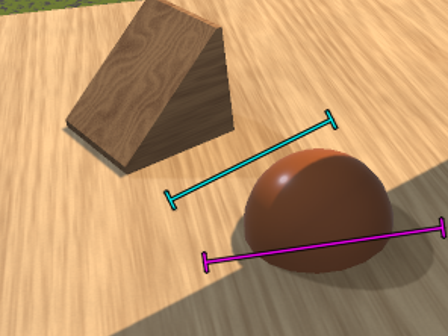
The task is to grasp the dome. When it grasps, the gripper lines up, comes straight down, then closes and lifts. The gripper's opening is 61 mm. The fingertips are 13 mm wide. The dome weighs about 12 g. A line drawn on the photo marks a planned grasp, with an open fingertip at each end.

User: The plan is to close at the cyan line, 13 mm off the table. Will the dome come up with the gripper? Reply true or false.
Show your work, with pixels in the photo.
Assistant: Open fingertips: [170, 200] and [331, 119]
Way in: clear.
Between the pads: nothing. They close 1 mm to the side of it.
Answer: false
